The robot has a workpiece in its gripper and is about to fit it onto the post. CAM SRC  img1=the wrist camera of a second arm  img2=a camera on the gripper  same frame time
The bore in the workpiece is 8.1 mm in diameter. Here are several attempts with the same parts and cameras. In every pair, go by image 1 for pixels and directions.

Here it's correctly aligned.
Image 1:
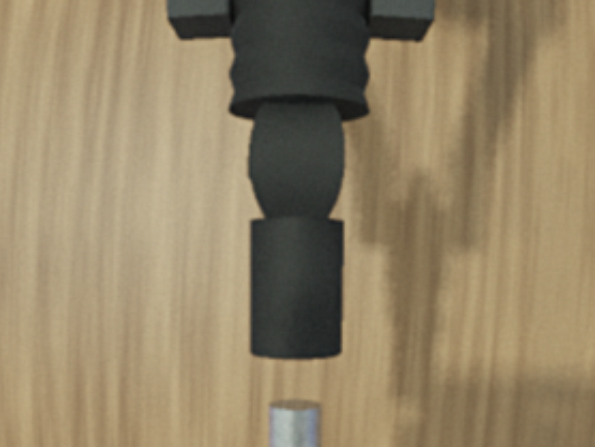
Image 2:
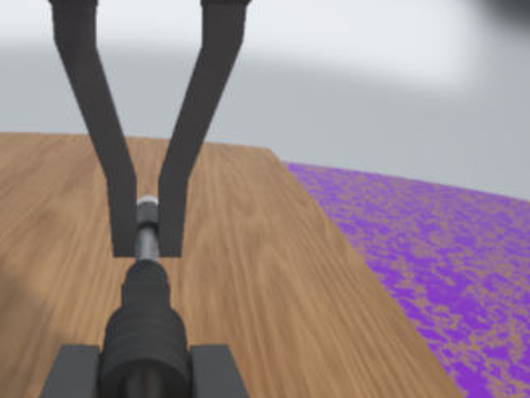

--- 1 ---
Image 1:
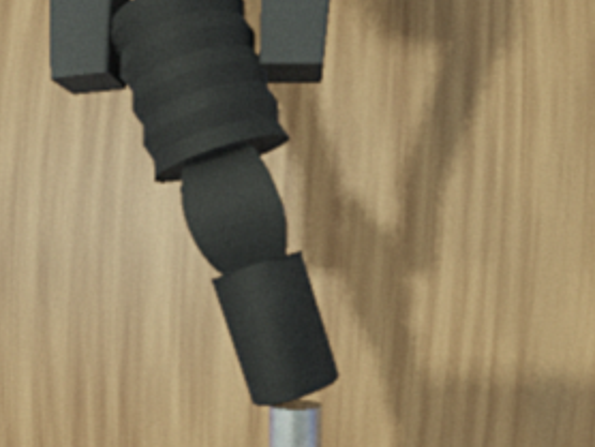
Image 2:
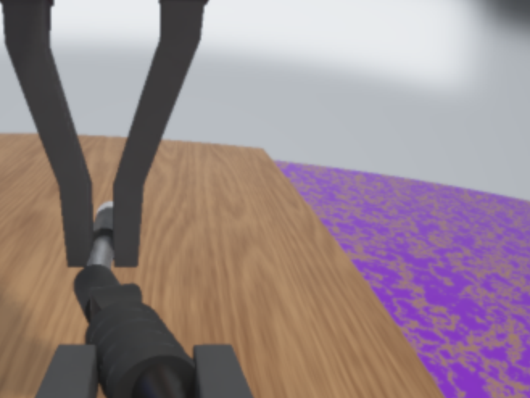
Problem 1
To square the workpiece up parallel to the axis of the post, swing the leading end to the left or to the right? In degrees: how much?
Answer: Left, 18°
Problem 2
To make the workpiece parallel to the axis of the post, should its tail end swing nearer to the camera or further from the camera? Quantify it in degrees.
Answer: Further, 1°
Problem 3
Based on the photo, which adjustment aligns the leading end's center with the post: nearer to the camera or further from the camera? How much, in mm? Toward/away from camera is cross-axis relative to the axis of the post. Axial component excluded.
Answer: Nearer, 0.1 mm
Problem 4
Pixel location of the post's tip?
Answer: (295, 404)

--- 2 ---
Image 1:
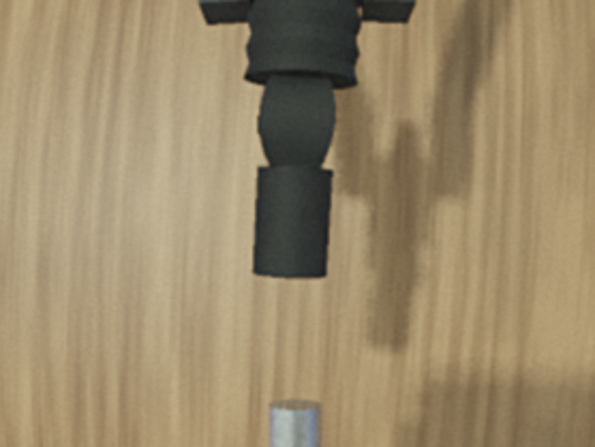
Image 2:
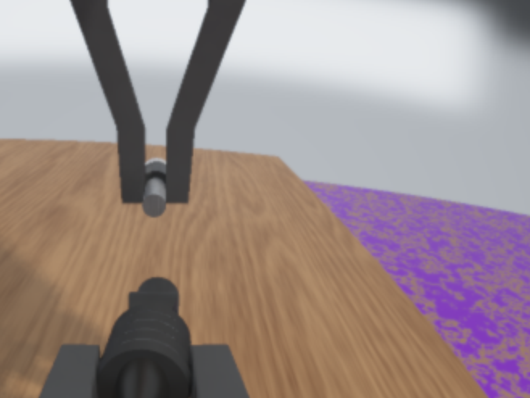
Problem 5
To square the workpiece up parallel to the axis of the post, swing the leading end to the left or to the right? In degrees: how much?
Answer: Right, 2°
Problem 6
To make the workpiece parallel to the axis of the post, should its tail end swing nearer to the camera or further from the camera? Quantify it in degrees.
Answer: Further, 5°
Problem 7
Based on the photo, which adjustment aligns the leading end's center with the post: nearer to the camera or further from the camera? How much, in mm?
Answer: Nearer, 23.5 mm
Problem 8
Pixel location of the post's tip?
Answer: (295, 404)
